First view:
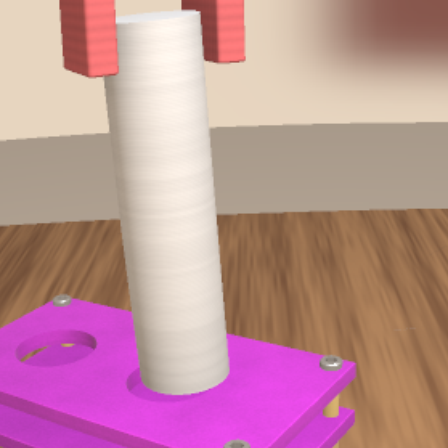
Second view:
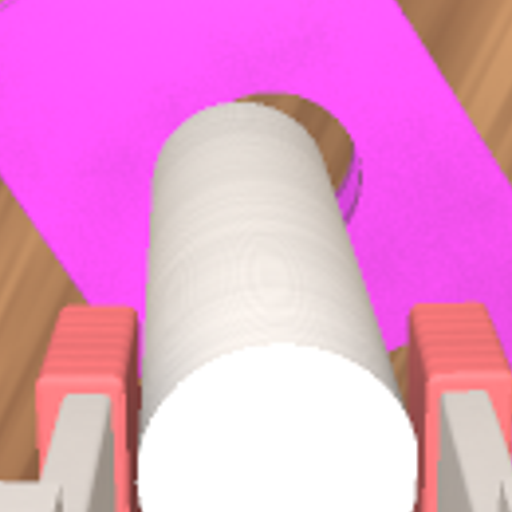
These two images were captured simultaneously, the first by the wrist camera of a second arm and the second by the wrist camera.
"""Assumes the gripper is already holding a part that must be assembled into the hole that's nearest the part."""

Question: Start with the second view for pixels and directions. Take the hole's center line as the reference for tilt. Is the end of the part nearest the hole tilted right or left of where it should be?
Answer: left

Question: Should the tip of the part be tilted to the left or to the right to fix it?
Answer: The tip should be tilted to the right.

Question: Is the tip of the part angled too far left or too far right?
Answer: Too far left

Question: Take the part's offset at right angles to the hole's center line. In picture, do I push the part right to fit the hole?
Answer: Yes

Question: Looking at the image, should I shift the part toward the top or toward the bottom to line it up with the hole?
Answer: Shift it toward the top of the image.
